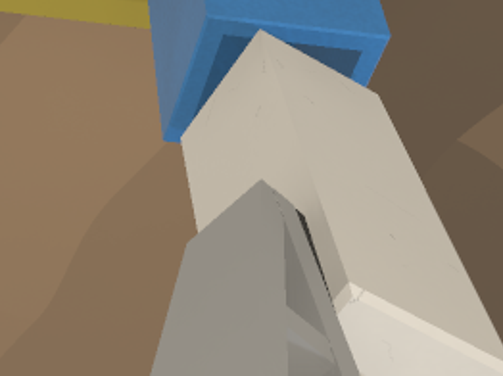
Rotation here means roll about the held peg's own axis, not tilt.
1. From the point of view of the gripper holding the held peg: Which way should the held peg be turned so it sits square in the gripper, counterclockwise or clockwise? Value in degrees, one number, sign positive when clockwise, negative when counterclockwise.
12

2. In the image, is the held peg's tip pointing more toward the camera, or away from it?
away

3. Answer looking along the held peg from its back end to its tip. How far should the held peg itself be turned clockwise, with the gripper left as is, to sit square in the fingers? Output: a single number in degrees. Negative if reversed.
12

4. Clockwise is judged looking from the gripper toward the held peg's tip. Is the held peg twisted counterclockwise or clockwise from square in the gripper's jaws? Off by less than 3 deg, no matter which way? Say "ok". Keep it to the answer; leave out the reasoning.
counterclockwise
